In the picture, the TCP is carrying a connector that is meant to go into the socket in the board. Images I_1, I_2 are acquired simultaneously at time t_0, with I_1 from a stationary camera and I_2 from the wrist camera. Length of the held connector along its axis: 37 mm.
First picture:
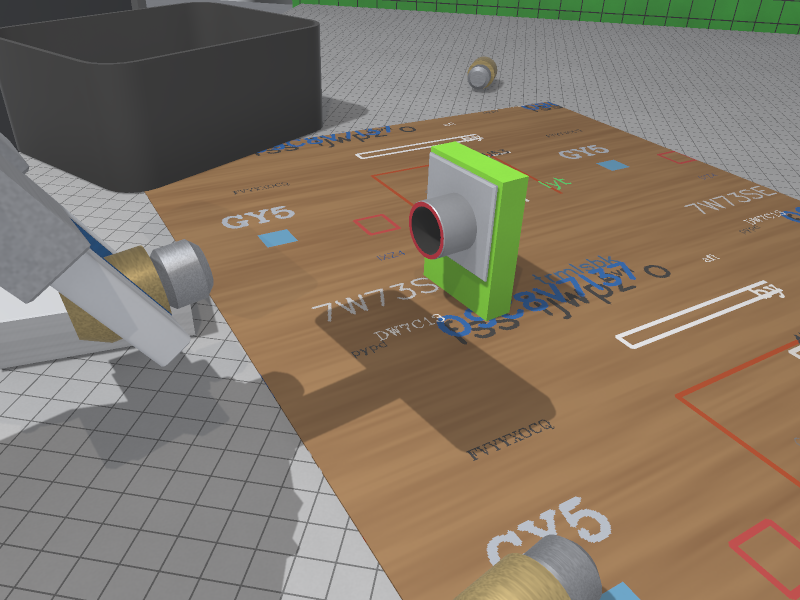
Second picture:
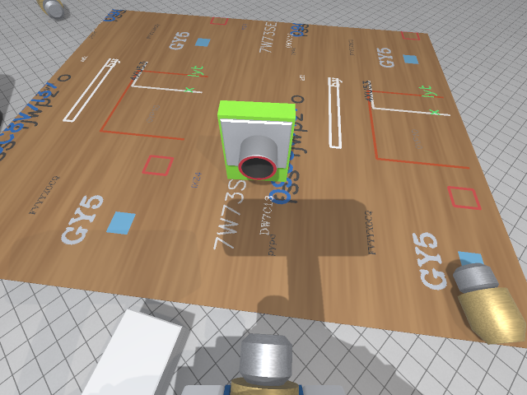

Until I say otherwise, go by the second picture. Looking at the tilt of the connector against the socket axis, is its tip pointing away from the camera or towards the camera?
towards
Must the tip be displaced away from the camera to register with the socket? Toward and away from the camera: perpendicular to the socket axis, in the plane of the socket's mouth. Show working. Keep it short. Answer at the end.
The second picture: tip at (267, 334), socket at (257, 168)
The first picture: tip at (204, 265), socket at (425, 230)
Let g be the gap along the axis, d the offset away from the second picture's camera, and s the offset to the right in the second picture
s ≈ 8.7 mm
In the second picture it looks 57.2 mm out along the axis: 0.78 g + 0.62 d - 0.02 s = 57.2
In the first picture it looks -7.5 mm across the axis (down is positive): 0.84 d + 0.54 s = -7.5
Solving: g = 85.1 mm, d = -14.5 mm
So: yes
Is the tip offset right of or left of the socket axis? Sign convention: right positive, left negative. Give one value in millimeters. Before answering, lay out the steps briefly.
Tip at (267, 334), socket at (257, 168)
Gap along the axis ≈ 84.8 mm
Pushed straight in, it lands at (274, 152)
Its miss has a component of 16.0 px right
Scale that way ≈ 1.85 px/mm
Offset = 16.0 / 1.85 = 8.6 mm
So: 8.6
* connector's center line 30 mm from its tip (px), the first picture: (96, 304)
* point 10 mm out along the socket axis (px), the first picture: (403, 237)
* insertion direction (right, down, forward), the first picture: [0.83, -0.28, 0.49]
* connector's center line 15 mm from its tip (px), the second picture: (264, 386)
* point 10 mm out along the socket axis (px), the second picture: (256, 183)
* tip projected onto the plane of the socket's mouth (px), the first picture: (443, 203)
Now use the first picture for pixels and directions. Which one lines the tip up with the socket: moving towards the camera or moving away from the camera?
away
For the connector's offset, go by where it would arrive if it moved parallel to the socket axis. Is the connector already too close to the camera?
Yes
